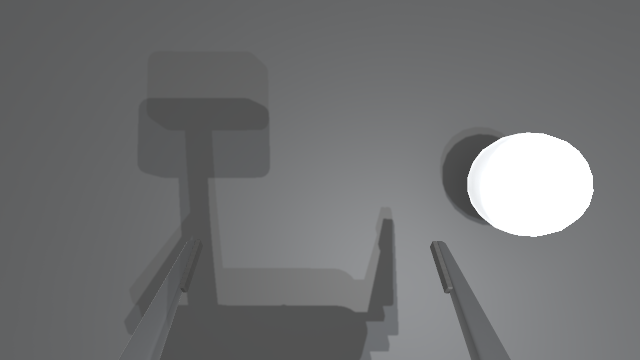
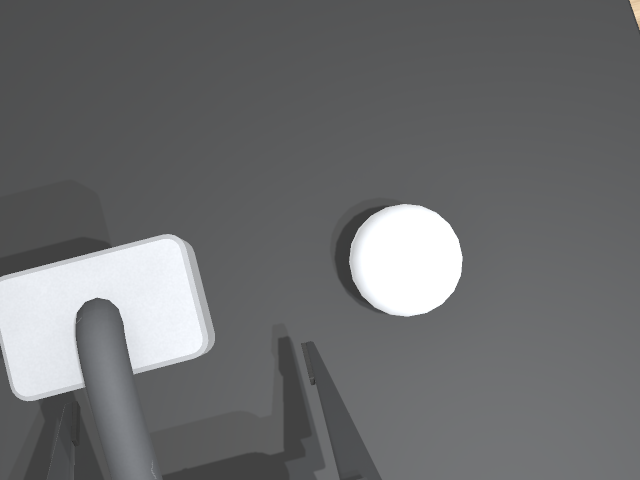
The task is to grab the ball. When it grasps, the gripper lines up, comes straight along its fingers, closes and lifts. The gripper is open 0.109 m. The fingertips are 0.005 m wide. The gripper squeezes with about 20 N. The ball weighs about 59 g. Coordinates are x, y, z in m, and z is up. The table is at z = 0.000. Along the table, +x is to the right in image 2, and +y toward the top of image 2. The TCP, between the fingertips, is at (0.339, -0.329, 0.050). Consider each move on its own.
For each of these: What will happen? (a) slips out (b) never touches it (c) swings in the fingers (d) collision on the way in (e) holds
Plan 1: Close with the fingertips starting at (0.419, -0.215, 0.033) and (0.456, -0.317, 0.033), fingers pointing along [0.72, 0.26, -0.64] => e
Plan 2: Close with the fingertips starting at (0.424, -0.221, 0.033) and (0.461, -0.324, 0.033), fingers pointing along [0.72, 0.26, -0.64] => e
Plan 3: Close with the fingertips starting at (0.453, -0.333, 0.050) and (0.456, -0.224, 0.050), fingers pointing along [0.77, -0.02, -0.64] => a
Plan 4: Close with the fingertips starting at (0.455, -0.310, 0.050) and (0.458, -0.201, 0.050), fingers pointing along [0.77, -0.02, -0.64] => a
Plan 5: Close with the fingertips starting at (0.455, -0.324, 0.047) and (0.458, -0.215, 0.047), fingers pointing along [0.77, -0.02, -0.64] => a
